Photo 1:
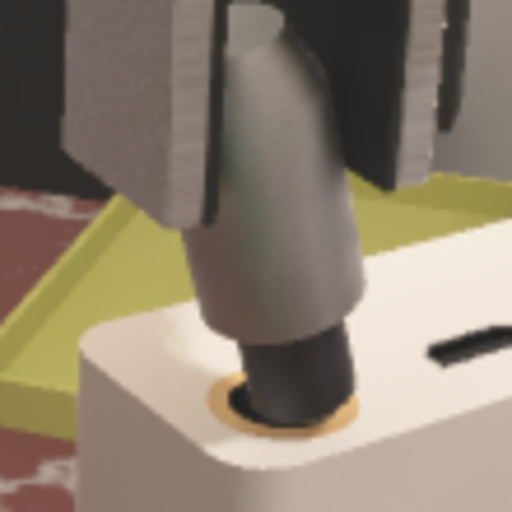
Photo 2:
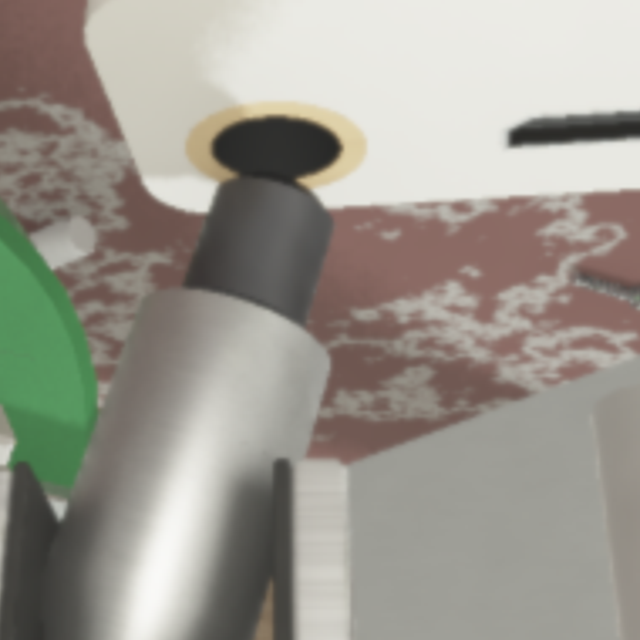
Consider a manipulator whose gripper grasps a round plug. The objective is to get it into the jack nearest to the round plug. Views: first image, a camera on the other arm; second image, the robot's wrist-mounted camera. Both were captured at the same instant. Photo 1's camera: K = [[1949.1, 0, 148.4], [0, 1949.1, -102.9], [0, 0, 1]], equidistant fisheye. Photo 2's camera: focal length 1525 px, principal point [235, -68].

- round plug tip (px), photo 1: [305, 401]
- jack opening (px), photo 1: [282, 402]
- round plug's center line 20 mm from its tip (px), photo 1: [272, 244]
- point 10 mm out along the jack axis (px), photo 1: [289, 318]
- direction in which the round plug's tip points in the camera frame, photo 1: [0.21, 0.91, 0.37]
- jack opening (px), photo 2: [276, 148]
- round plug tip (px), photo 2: [279, 193]
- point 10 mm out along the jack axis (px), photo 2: [276, 251]
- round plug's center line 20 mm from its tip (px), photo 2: [212, 403]
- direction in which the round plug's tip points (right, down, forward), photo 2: [0.29, -0.78, 0.56]
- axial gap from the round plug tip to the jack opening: 2.2 mm
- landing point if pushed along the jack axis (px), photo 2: [279, 172]
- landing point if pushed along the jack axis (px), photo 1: [304, 419]
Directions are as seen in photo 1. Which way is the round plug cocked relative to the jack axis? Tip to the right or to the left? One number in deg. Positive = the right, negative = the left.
13.2
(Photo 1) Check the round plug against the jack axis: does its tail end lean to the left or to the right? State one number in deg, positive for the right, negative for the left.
-13.2
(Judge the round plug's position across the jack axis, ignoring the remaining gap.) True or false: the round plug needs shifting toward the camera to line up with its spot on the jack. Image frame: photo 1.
False
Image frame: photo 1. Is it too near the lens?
Yes
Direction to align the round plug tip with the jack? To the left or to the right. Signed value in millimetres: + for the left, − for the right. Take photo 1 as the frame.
2.4
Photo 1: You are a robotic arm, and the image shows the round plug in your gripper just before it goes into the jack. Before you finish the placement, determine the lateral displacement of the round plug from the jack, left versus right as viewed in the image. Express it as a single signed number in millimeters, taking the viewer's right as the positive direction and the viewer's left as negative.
+2.4 mm
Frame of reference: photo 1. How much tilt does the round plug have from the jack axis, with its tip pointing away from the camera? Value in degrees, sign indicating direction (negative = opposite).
9.9
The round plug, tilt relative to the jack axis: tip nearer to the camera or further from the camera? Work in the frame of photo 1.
further
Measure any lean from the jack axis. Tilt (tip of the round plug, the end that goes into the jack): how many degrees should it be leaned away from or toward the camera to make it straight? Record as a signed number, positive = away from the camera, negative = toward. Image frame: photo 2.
1.6°
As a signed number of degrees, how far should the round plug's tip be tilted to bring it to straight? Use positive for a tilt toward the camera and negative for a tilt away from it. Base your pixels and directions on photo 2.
-1.6°
